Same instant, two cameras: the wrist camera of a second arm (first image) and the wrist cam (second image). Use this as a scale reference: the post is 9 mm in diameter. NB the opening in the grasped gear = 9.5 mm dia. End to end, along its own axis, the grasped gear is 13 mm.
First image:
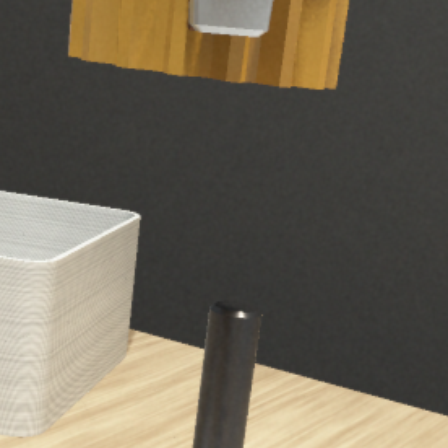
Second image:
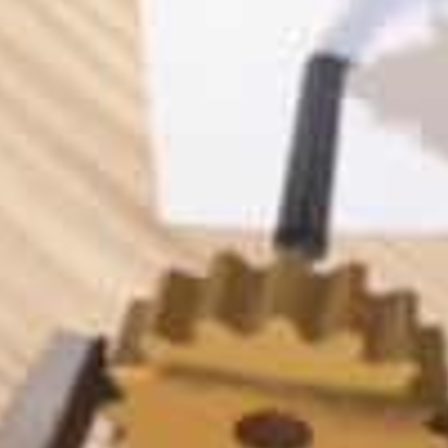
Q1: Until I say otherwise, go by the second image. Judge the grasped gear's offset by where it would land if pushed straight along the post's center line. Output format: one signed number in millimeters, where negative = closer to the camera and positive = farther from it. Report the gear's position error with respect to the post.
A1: -10.4
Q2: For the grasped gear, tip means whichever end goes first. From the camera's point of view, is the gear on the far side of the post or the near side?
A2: The near side
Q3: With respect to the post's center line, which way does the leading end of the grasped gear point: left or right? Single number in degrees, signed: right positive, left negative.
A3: 0
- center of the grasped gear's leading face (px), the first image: [202, 71]
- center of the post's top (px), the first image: [236, 306]
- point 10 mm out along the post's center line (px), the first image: [243, 248]
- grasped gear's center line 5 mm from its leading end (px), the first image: [206, 38]
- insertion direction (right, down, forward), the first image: [-0.12, 0.94, 0.32]
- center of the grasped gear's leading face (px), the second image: [283, 362]
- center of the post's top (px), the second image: [300, 248]
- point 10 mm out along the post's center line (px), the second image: [294, 287]
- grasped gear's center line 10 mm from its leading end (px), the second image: [275, 415]
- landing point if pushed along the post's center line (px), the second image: [306, 201]
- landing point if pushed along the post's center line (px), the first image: [176, 301]
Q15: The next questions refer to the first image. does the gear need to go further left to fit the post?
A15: no
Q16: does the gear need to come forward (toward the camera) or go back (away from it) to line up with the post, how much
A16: back, 2.0 mm
